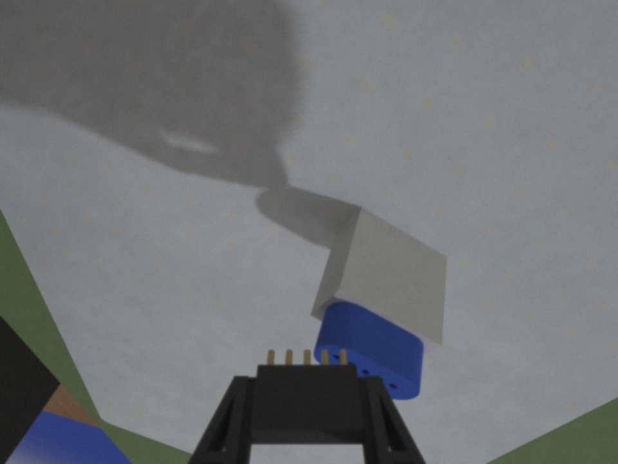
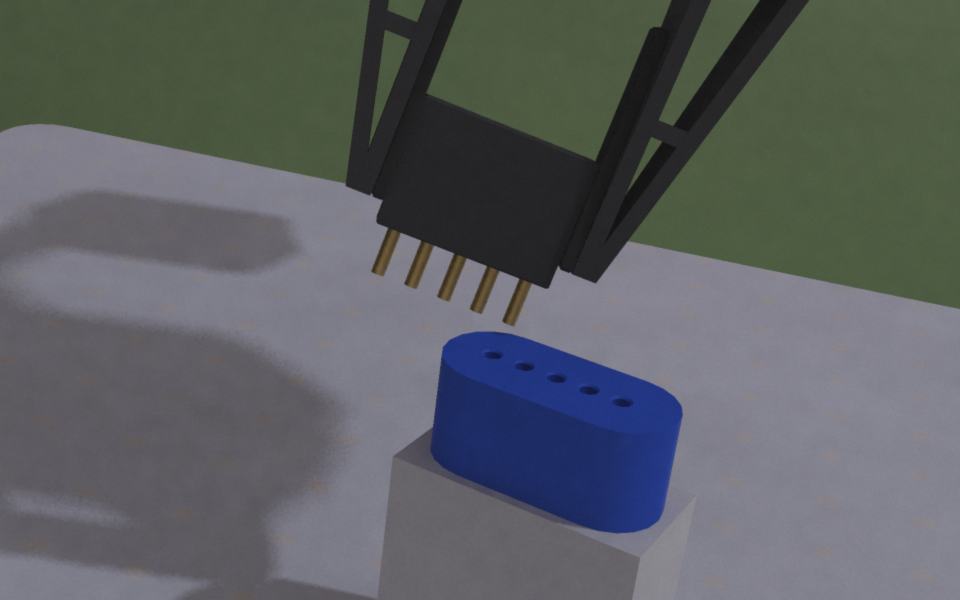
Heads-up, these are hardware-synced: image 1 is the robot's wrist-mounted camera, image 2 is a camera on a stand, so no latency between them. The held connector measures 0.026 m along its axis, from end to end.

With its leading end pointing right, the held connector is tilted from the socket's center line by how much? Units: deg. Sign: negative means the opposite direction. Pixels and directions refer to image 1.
-14

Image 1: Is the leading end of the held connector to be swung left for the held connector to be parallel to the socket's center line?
no

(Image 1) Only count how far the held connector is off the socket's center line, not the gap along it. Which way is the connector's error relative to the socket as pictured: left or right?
Left

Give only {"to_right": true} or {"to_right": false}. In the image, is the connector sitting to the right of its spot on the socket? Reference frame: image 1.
{"to_right": false}

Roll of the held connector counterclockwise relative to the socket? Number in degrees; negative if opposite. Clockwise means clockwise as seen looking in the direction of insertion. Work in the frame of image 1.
+29

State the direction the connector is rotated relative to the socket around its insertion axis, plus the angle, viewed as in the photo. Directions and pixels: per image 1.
counterclockwise, 29°

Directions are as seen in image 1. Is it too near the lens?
Yes

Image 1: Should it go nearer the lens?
No

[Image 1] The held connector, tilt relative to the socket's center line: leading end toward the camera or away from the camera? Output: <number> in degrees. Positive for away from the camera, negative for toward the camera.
+16

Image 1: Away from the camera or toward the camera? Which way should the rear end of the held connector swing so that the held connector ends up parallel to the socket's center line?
away
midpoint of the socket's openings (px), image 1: (364,372)
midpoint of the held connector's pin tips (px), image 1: (307,351)
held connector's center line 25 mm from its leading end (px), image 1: (306,432)
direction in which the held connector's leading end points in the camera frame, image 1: [0.00, -0.51, 0.86]
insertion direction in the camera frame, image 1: [0.26, -0.69, 0.68]
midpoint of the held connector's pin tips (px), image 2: (443,298)
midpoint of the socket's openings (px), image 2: (555,377)
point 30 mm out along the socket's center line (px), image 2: (587,174)
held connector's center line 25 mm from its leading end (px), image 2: (508,137)
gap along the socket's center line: 4.2 mm
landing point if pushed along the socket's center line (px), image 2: (440,324)
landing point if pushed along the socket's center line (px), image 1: (310,339)
